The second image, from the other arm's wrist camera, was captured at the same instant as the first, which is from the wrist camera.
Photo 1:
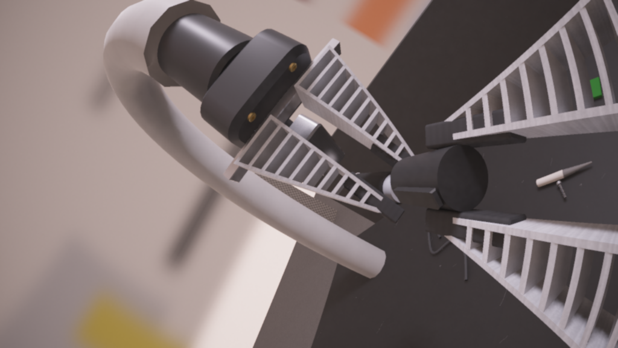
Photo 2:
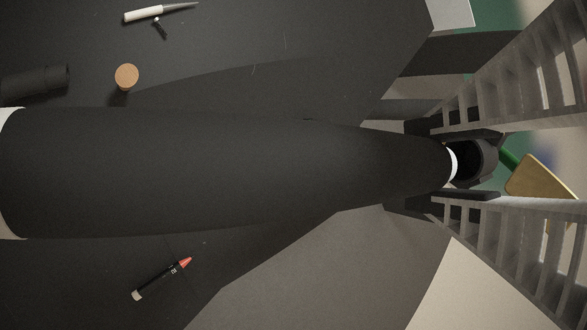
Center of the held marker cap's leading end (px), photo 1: (410, 179)
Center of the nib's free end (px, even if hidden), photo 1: (409, 189)
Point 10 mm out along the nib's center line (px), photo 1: (417, 190)
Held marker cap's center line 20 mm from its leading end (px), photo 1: (432, 179)
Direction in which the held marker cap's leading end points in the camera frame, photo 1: [-0.04, 0.04, 1.00]
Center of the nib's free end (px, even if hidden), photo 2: (446, 164)
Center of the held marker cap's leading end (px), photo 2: (461, 159)
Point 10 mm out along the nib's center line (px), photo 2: (454, 164)
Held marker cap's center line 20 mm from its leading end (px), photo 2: (473, 158)
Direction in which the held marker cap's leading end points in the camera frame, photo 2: [-0.83, 0.04, -0.56]
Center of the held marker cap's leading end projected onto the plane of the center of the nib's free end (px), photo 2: (456, 159)
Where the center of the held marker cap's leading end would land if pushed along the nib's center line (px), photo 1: (404, 179)

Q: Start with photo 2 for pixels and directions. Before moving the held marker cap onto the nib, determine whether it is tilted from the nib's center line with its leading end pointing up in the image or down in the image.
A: Down

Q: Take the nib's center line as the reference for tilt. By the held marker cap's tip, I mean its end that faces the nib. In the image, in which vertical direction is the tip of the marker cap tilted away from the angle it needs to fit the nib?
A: Down

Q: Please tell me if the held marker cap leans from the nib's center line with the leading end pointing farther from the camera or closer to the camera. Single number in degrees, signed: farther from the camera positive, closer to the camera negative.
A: 0

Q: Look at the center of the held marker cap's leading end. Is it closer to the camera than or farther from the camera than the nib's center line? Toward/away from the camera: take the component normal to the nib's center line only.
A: Closer

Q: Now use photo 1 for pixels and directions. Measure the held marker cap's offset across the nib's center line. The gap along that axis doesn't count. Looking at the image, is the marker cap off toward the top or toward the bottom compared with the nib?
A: It's off toward the top of the image.

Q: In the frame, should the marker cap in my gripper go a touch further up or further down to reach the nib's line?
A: down
